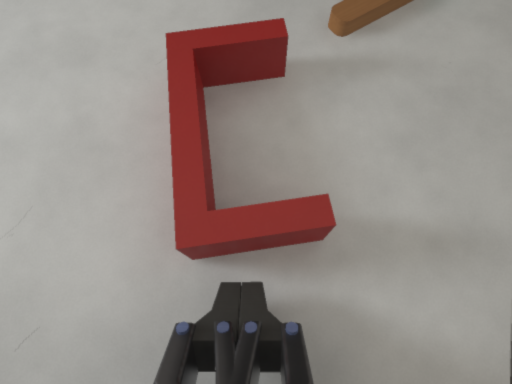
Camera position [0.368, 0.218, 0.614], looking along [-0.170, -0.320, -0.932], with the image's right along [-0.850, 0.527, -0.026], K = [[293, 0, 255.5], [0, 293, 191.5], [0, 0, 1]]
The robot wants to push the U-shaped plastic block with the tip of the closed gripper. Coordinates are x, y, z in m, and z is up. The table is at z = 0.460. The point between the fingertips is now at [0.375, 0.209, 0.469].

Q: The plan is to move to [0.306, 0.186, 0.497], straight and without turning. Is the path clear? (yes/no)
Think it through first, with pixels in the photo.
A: Path of the gripper's tip: [242, 296] to [345, 160]
Height above the table: 0.009 m to 0.037 m
After 0.024 m, a finger hits the U-shaped plastic block at [252, 240].
Answer: no
